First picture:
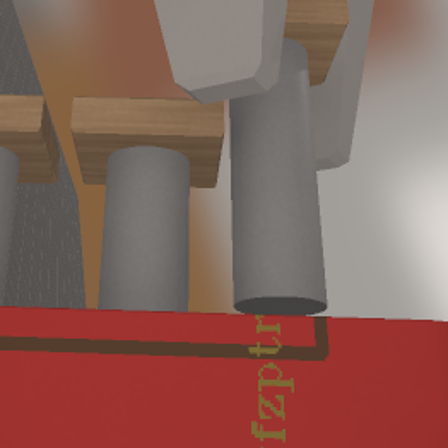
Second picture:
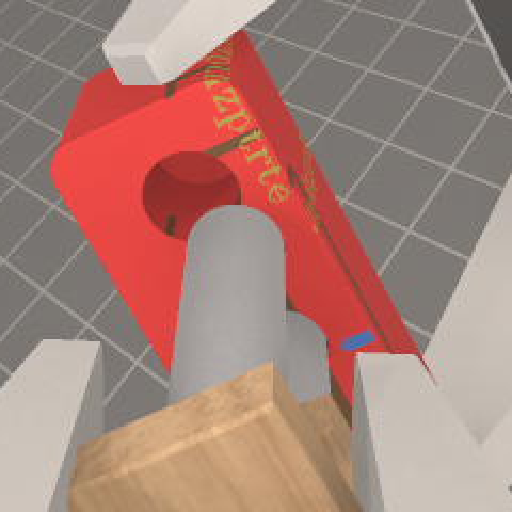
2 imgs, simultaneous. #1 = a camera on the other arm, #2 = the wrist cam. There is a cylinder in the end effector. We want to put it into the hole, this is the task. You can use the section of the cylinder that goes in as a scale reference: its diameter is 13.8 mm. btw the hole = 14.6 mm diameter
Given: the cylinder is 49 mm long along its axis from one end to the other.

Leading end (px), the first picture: (280, 307)
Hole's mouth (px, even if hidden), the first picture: (334, 336)
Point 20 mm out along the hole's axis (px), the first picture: (323, 206)
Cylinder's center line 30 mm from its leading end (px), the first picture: (270, 121)
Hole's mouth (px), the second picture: (191, 196)
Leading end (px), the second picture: (235, 248)
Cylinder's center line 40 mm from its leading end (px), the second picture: (224, 473)
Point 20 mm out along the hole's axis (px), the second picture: (180, 282)
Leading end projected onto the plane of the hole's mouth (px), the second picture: (236, 234)
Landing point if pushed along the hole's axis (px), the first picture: (281, 331)
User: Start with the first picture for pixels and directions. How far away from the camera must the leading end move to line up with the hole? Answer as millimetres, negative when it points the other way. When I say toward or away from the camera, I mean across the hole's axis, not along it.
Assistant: +4.3
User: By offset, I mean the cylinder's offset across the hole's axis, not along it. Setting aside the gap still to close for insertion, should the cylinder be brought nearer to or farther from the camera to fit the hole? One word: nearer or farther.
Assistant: farther
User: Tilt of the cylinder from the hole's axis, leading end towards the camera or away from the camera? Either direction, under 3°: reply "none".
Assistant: none
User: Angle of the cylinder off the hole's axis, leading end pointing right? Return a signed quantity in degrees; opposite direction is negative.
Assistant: 0
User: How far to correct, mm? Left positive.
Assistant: -7.7 mm
